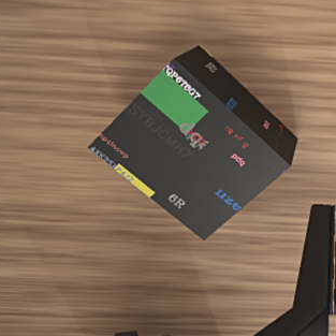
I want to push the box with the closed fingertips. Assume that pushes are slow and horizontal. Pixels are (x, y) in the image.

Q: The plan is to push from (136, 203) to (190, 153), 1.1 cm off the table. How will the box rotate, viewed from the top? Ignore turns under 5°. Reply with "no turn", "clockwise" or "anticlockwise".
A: no turn
